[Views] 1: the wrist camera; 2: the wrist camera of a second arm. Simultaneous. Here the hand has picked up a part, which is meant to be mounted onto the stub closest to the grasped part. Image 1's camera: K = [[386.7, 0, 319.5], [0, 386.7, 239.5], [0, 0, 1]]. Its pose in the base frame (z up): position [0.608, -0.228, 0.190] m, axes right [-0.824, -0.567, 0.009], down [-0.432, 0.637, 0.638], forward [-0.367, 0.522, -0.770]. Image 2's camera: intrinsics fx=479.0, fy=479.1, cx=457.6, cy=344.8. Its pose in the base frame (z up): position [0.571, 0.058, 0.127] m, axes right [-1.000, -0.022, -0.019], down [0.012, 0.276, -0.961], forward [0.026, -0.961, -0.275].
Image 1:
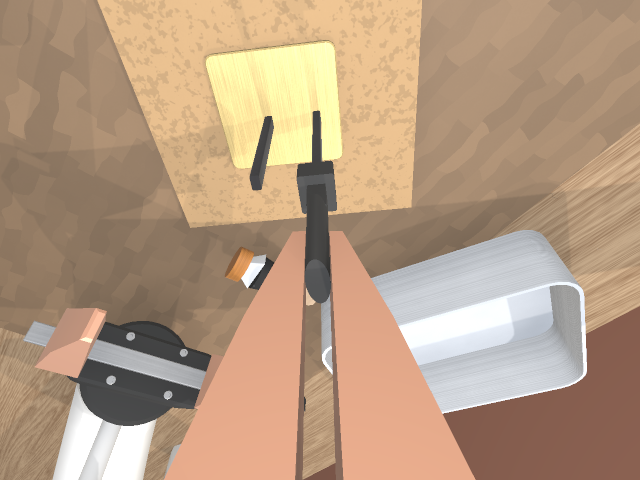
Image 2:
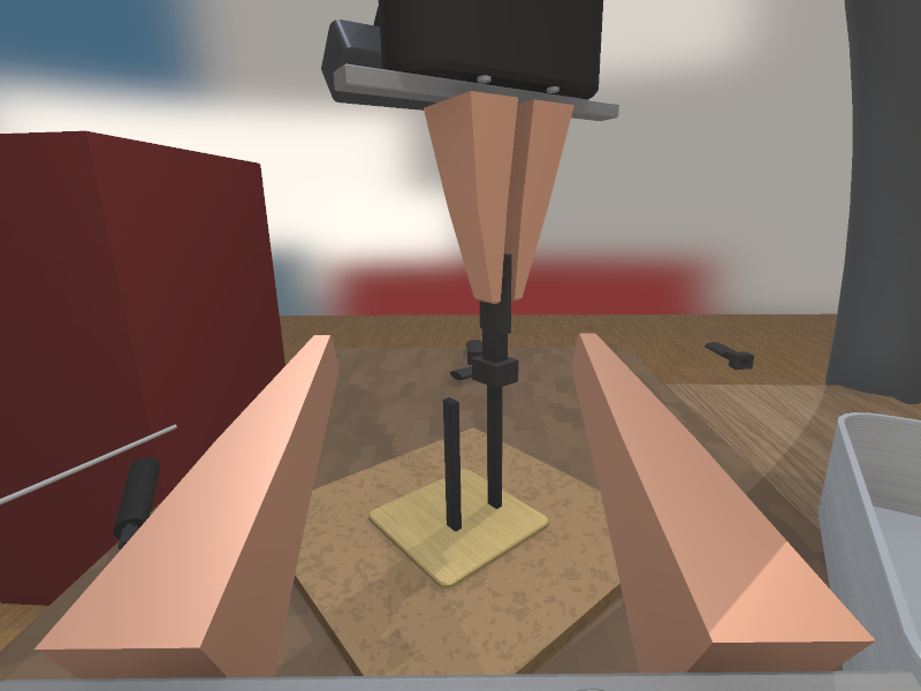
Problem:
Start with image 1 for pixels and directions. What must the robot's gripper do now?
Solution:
It's lined up and straight, so slide it straight on.
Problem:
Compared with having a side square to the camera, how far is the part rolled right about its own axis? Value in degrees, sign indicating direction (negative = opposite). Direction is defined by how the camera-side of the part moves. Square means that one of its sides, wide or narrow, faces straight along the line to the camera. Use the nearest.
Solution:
-6
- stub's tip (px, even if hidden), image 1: [317, 177]
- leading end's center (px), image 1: [317, 180]
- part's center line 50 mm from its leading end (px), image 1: [317, 260]
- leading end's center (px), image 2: [494, 380]
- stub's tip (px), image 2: [494, 386]
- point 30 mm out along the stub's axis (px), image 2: [494, 325]
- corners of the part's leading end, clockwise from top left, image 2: [470, 379], [493, 372], [519, 381], [496, 389]
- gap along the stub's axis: 3 mm
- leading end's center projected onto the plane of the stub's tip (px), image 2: [494, 386]
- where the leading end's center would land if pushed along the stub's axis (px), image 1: [317, 177]
